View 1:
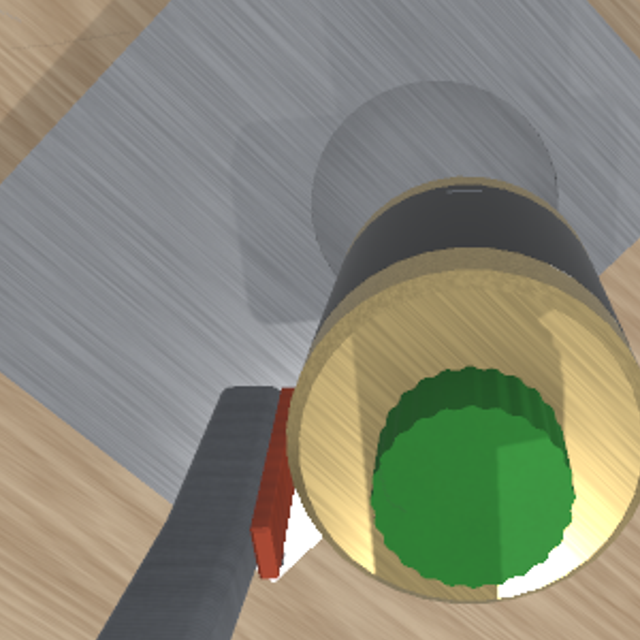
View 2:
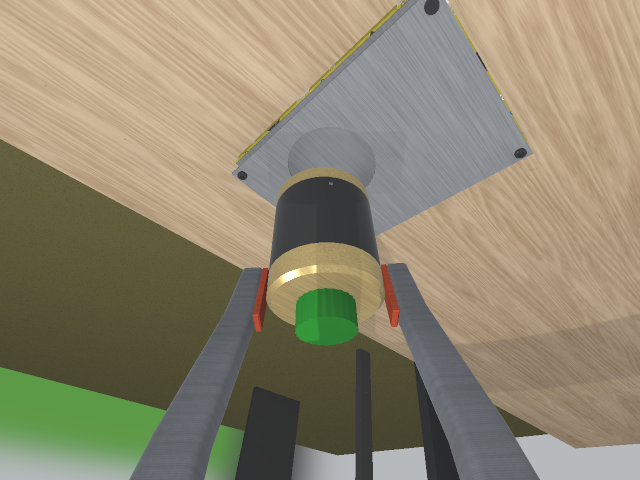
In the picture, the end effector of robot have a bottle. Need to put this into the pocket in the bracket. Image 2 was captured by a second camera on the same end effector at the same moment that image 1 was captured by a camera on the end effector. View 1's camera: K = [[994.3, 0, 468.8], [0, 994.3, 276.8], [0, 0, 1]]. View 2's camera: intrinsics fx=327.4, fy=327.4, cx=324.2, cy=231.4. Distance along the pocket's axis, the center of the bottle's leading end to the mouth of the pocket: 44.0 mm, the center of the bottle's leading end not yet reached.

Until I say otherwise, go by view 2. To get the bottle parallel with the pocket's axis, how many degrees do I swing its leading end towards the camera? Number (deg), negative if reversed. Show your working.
If it were straight, the bottle would be seen about 42° from end-on
It's seen about 42° from end-on
Its tail end leans 42 - 42 = 0°
=> 0
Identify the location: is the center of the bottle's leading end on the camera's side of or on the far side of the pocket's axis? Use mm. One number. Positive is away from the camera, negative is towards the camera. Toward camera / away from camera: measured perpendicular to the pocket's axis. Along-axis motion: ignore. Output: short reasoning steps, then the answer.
View 2: leading end at [322, 202], pocket at [331, 166]
View 1: leading end at [466, 300], pocket at [436, 205]
Let g be the gap along the axis, d the offset away from view 2's camera, and s the offset to the right in view 2
s ≈ -3.0 mm
In view 2 it looks 19.2 mm out along the axis: 0.59 g + 0.81 d + 0.01 s = 19.2
In view 1 it looks 19.0 mm out along the axis: 0.24 g - 0.91 d - 0.35 s = 19.0
Solving: g = 43.8 mm, d = -8.2 mm
=> -8.2
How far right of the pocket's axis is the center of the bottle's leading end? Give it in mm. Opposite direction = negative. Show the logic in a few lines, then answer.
Leading end at [322, 202], pocket at [331, 166]
Gap along the axis ≈ 44.0 mm
Pushed straight in, it lands at [327, 155]
Its miss has a component of 4.6 px left
Scale that way ≈ 1.56 px/mm
Offset = 4.6 / 1.56 = 2.9 mm
=> -2.9
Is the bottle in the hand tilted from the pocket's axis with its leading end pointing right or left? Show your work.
Leading end at [322, 202]
50 mm back along its center line: [325, 278]
If it were straight, that would be at [314, 278]
The difference has a component of 10.8 px right
At about 2.28 px/mm, that's 10.8 / 2.28 = 4.7 mm
Its tail end leans asin(4.7 / 50) = 5° that way, so its leading end points left
=> Left
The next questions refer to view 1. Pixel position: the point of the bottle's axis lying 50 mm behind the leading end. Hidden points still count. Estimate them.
[470, 411]
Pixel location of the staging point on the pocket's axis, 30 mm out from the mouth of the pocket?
[447, 239]
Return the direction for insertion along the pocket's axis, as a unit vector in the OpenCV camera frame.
[-0.11, -0.29, 0.95]
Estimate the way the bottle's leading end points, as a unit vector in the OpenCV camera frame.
[-0.01, -0.30, 0.95]
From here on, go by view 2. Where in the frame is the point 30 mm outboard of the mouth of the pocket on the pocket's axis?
[328, 197]
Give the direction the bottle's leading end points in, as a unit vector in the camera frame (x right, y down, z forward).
[-0.02, -0.73, 0.68]
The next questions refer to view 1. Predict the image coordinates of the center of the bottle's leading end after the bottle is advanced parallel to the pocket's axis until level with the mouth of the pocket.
[447, 241]
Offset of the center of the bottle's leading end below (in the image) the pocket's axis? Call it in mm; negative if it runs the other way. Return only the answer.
8.5
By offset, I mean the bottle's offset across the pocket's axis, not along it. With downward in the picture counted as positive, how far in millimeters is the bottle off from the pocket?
+8.5 mm
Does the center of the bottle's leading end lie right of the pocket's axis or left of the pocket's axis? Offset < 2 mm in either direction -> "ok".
Right
